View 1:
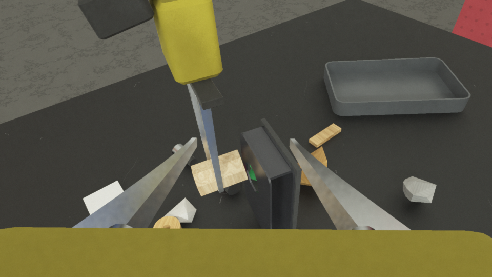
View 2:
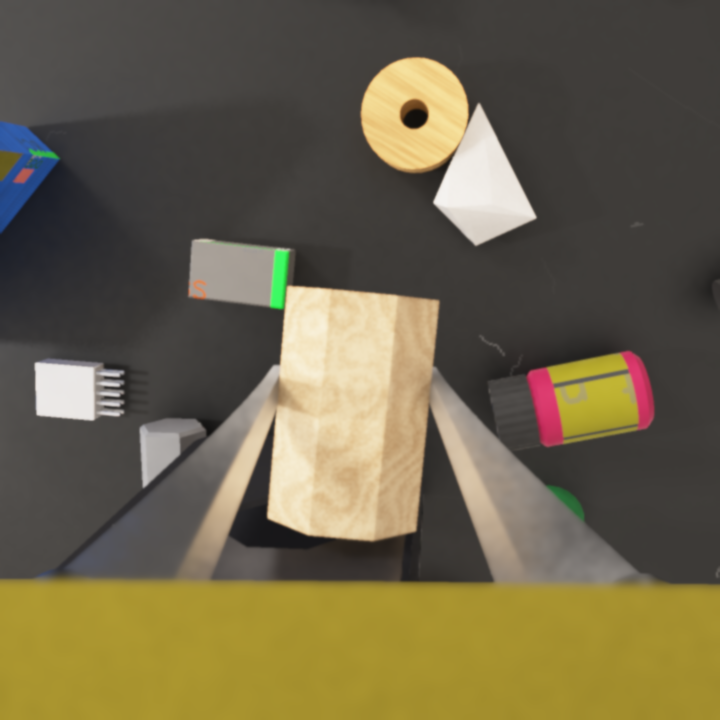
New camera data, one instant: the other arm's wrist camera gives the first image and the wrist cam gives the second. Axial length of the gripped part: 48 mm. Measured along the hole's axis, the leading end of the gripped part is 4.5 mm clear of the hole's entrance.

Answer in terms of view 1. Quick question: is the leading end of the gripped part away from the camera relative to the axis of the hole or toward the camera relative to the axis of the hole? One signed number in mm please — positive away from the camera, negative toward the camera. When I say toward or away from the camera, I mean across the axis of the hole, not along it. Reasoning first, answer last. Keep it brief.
View 1: leading end at (242, 164), hole at (251, 177)
View 2: leading end at (342, 516), hole at (291, 519)
Let g be the gap along the axis, d the offset away from view 1's camera, and s the offset downward in view 1
s ≈ -15.2 mm
In view 1 it looks 4.7 mm out along the axis: 0.98 g + 0.22 d + 0.01 s = 4.7
In view 2 it looks 11.0 mm across the axis (right is positive): 0.77 d - 0.63 s = 11.0
Solving: g = 4.5 mm, d = 1.8 mm
Final answer: 1.8

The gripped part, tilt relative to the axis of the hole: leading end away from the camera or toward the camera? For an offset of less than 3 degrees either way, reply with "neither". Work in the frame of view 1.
toward

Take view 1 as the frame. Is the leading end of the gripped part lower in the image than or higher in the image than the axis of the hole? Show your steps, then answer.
Leading end at (242, 164), hole at (251, 177)
Gap along the axis ≈ 4.5 mm
Pushed straight in, it lands at (246, 163)
Its miss has a component of 15.3 px up in the image
Scale that way ≈ 1.0 px/mm
Offset = 15.3 / 1.0 = 15.3 mm
Final answer: higher
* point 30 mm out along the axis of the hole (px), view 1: (223, 187)
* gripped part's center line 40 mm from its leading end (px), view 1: (204, 178)
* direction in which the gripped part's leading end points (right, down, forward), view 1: [0.94, -0.33, 0.08]
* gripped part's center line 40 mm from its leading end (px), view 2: (359, 332)
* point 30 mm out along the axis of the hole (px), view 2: (287, 392)
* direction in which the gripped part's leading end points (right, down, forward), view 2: [-0.09, 0.99, 0.08]
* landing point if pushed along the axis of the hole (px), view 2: (342, 535)
